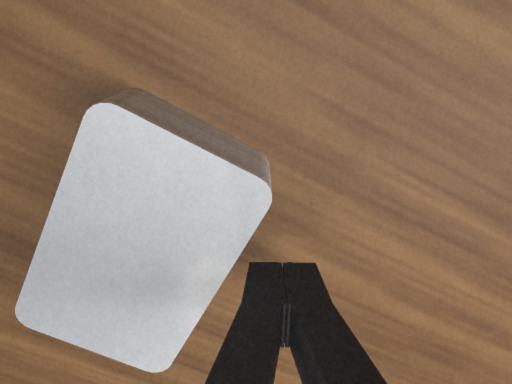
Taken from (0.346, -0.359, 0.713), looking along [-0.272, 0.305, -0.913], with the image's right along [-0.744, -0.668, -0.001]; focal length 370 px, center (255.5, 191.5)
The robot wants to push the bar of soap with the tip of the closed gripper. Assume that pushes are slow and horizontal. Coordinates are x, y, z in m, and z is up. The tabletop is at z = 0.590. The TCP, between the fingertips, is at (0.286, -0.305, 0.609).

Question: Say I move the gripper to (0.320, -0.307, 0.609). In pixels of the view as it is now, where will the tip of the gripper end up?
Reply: (211, 219)

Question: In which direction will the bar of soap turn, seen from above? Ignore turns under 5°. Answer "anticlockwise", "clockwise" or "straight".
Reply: anticlockwise
